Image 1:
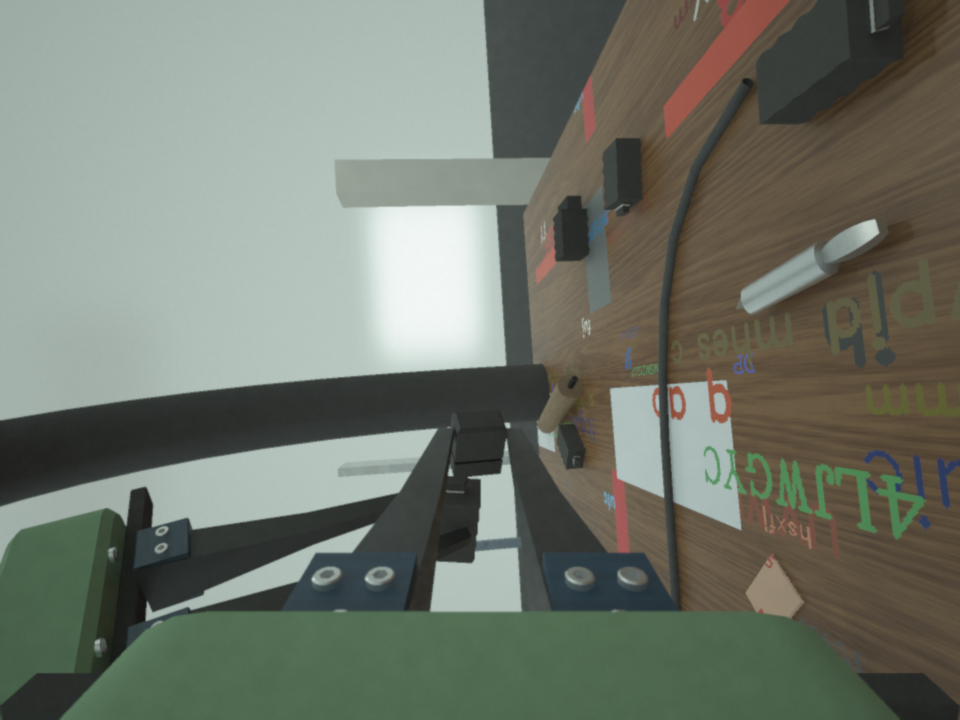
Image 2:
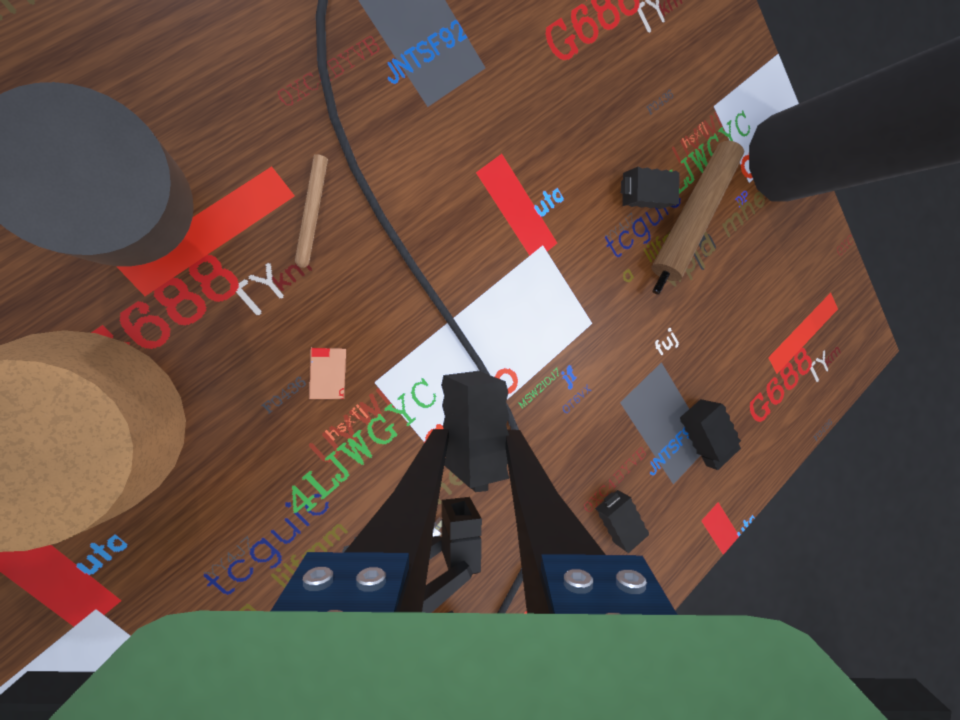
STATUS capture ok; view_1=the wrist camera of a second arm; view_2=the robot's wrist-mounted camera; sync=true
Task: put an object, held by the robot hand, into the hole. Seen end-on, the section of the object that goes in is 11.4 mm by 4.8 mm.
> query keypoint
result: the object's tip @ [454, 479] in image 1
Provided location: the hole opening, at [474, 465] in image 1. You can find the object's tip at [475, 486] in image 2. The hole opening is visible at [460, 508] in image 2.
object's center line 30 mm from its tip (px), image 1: [450, 529]
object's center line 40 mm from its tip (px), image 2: [473, 386]
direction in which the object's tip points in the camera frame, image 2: [0.02, 0.98, 0.18]
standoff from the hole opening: 11.8 mm
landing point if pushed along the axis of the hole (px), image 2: [475, 515]
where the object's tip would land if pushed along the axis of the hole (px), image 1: [456, 459]
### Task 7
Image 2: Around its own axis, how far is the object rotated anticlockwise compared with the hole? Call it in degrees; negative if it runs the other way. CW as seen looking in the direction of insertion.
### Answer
+12.3
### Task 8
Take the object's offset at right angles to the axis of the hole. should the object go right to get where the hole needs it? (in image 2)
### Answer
no
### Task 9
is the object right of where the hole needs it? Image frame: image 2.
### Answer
yes
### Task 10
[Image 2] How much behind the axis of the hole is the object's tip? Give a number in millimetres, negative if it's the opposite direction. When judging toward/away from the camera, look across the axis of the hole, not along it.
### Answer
-5.4
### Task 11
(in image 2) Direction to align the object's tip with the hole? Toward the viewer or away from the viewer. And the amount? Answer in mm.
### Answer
away, 5.4 mm
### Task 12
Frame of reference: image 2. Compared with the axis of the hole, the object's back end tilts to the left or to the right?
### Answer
left
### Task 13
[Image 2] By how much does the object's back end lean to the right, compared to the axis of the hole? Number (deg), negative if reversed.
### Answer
-1.9
